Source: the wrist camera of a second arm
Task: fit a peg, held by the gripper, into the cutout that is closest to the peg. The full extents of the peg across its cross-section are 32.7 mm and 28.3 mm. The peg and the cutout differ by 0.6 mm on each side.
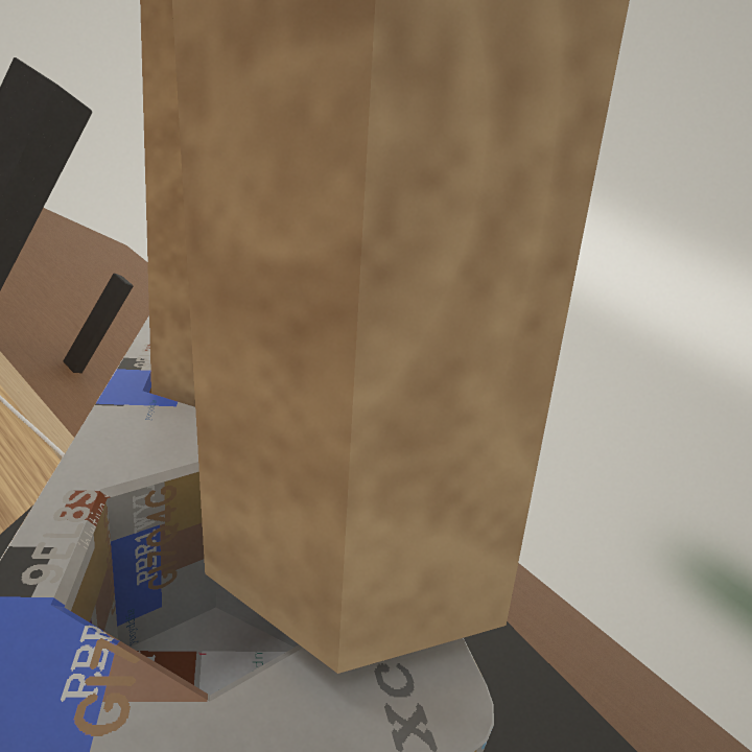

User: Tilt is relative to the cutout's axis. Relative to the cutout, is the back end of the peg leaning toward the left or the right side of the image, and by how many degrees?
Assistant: Toward the left side, 5 degrees
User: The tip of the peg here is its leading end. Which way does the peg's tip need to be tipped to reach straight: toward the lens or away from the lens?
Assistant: Away from the lens, by 4°.
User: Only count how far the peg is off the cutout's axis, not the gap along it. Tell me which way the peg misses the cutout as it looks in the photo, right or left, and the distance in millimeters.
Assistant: Right, 14.9 millimeters
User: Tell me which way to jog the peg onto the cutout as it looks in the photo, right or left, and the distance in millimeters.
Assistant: Left, 14.9 millimeters
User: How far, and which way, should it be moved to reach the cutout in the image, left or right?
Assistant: 14.9 mm left
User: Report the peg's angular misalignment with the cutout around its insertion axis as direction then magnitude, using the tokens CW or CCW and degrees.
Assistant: CW 16
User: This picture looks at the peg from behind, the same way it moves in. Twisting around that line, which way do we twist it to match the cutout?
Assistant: Counterclockwise.
